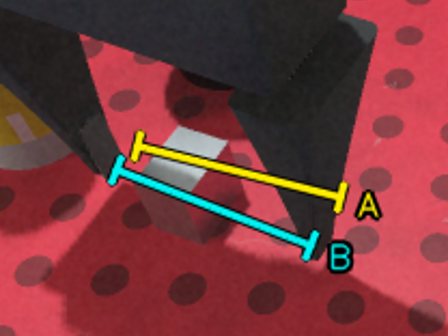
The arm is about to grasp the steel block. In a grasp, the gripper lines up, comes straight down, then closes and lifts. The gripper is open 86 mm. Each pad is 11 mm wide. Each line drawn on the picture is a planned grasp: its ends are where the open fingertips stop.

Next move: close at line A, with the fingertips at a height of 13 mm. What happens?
It's held firmly, and lifts cleanly.
